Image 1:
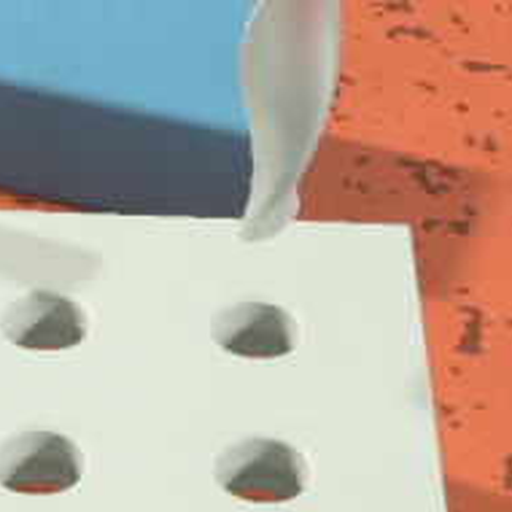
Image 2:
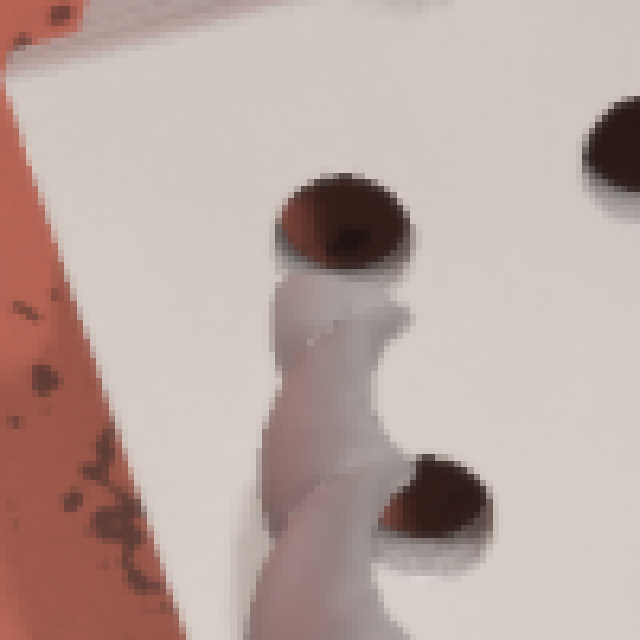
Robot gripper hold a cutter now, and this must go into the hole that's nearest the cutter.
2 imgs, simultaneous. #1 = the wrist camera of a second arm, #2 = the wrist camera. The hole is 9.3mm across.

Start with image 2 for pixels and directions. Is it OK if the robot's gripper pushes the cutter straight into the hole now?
Yes. It's lined up and straight, so slide it straight in.

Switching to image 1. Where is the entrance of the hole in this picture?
(256, 327)

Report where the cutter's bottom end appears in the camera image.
(269, 217)

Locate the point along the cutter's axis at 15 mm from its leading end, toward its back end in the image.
(288, 59)

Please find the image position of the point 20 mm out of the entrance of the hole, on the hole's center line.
(279, 134)

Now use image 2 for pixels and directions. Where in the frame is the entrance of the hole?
(343, 240)

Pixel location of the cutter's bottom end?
(342, 306)

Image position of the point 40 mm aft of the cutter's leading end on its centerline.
(333, 588)

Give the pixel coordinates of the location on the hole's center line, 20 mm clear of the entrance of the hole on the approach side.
(340, 356)

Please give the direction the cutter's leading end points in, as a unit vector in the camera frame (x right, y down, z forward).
[0.05, -0.34, 0.94]

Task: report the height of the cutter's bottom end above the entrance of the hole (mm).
11.8 mm

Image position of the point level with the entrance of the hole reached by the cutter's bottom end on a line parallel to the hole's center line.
(344, 241)

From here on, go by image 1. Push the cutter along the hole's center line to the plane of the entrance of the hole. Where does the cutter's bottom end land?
(256, 327)
